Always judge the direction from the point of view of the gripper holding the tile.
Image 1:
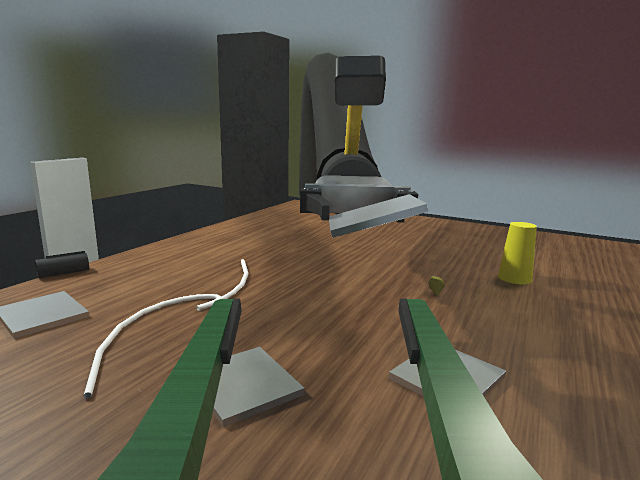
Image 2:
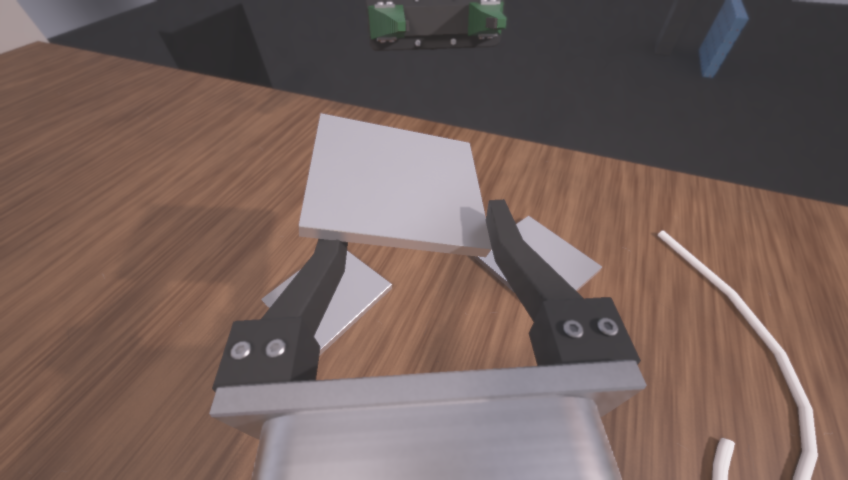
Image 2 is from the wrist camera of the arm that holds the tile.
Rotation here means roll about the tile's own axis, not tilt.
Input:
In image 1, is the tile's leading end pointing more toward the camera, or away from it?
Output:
toward

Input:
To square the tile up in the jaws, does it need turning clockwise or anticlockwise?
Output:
anticlockwise

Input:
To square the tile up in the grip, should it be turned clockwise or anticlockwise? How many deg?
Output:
anticlockwise, 17 degrees
